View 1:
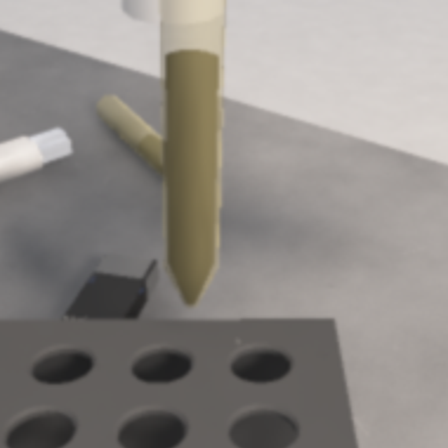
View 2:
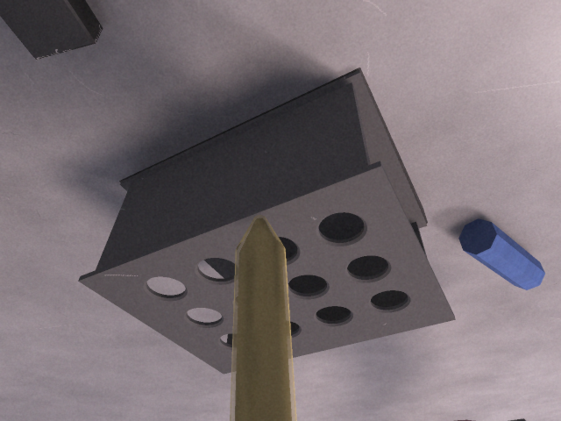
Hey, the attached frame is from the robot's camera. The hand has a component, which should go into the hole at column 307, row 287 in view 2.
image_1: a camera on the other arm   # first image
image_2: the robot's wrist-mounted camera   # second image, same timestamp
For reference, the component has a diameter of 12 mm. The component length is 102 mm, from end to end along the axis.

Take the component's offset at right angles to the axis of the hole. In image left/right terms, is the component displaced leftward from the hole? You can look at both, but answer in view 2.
Yes
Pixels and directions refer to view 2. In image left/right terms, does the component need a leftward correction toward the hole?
No
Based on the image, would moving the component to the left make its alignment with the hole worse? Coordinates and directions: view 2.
Yes
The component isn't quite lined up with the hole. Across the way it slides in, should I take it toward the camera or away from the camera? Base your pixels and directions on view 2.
away
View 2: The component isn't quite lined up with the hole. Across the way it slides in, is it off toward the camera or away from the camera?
toward
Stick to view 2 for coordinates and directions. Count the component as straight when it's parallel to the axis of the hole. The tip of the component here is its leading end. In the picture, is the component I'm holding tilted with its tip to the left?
Yes
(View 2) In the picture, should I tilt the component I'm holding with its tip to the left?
No
